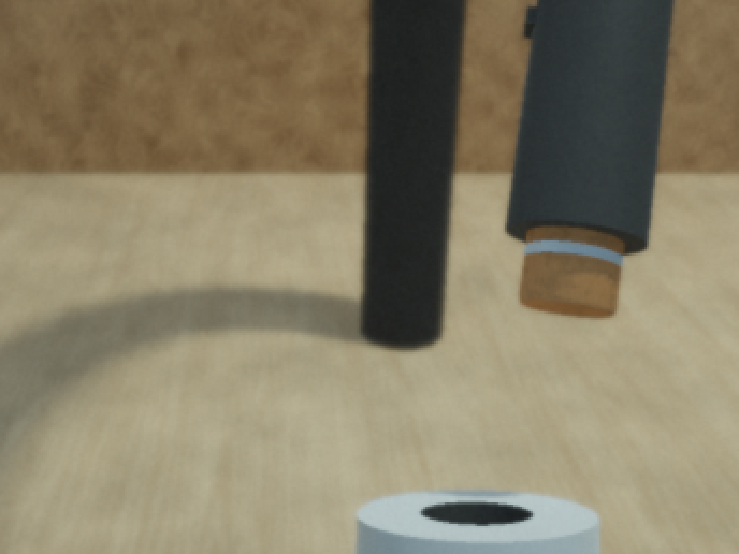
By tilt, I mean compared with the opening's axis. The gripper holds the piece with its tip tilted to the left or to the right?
The tip is tilted to the left.
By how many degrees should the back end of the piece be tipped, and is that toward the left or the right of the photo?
8°, toward the left.
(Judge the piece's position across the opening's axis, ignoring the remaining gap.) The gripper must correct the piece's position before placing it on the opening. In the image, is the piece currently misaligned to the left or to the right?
To the right
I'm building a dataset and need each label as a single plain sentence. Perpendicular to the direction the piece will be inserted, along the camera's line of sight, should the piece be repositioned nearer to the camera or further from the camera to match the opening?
It should be repositioned nearer to the camera.
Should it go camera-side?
Yes.
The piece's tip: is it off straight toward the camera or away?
Toward, by 7°.
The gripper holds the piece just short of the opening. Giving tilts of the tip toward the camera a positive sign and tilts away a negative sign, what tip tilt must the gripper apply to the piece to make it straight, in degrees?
-7°
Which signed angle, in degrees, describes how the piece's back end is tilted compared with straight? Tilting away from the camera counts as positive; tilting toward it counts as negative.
+7°
